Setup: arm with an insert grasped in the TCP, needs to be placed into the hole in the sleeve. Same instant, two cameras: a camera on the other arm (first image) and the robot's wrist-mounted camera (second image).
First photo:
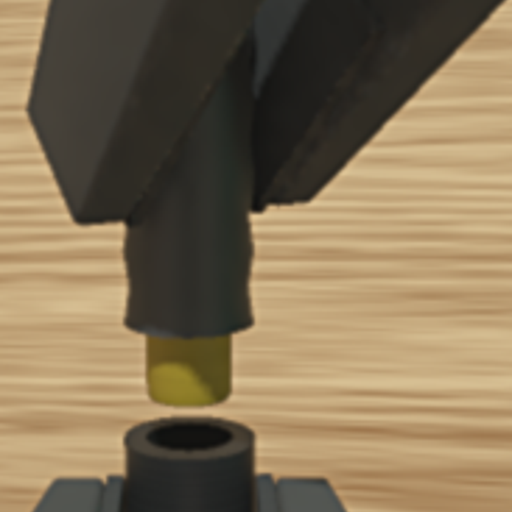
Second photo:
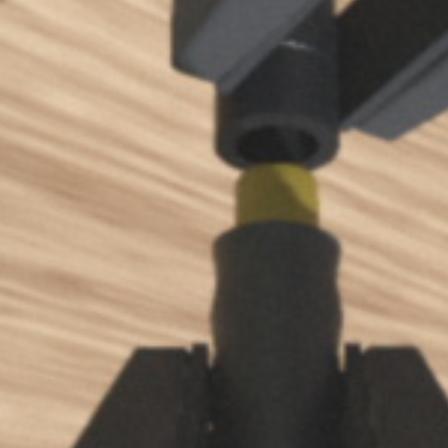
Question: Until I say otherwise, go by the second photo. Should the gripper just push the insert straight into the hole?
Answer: Yes. It's lined up and straight, so slide it straight in.
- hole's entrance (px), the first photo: (189, 436)
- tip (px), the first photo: (189, 395)
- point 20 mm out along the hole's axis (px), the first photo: (188, 273)
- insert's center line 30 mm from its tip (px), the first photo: (187, 145)
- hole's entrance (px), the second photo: (276, 146)
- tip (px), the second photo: (276, 183)
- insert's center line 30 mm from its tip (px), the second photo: (276, 421)
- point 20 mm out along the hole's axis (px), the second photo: (276, 295)
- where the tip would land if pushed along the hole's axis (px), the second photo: (276, 146)
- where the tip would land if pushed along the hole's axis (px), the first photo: (189, 436)
